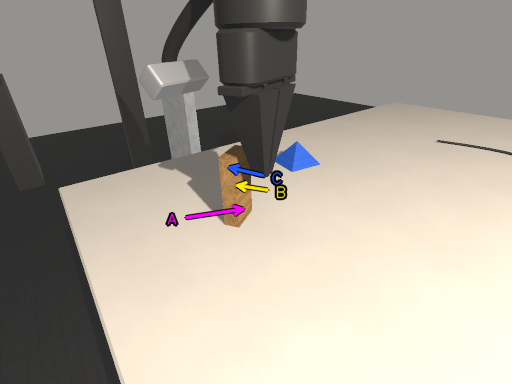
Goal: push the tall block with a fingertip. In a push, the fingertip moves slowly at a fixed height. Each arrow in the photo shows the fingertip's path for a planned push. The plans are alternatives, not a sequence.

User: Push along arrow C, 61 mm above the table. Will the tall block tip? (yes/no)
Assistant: yes

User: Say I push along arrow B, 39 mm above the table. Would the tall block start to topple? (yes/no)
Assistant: yes
